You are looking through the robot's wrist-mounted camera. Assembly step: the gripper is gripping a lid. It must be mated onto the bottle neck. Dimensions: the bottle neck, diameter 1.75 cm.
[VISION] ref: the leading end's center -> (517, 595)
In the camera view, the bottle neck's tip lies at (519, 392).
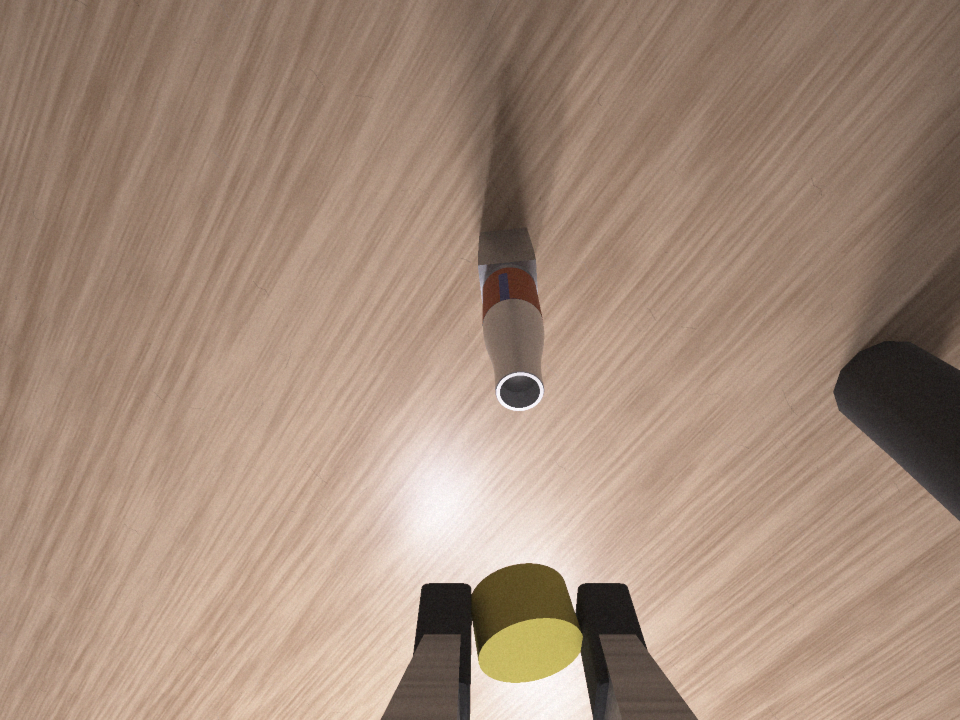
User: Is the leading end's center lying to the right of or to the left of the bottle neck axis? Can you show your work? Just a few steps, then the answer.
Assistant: Leading end at (517, 595), bottle neck at (519, 392)
Gap along the axis ≈ 86.0 mm
Pushed straight on, it lands at (503, 371)
Its miss has a component of 14.6 px left
Scale that way ≈ 2.85 px/mm
Offset = 14.6 / 2.85 = 5.1 mm
Answer: Left
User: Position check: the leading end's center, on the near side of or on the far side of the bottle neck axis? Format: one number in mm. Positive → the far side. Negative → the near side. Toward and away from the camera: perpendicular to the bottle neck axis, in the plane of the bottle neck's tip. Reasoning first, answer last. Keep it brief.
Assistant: Leading end at (517, 595), bottle neck at (519, 392)
Gap along the axis ≈ 86.0 mm
Pushed straight on, it lands at (503, 371)
Its miss has a component of 22.0 px to the near side
Scale that way ≈ 2.34 px/mm
Offset = 22.0 / 2.34 = 9.4 mm
Answer: -9.4
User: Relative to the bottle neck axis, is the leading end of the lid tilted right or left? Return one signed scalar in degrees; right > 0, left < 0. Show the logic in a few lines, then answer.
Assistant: Leading end at (517, 595)
10 mm back along its center line: (528, 639)
If it were straight, that would be at (520, 640)
The difference has a component of 7.7 px right
At about 5.06 px/mm, that's 7.7 / 5.06 = 1.5 mm
Its rear end leans asin(1.5 / 10) = 9° that way, so its leading end points left
Answer: -9
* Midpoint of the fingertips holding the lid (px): (523, 603)
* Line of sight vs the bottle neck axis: 36 deg
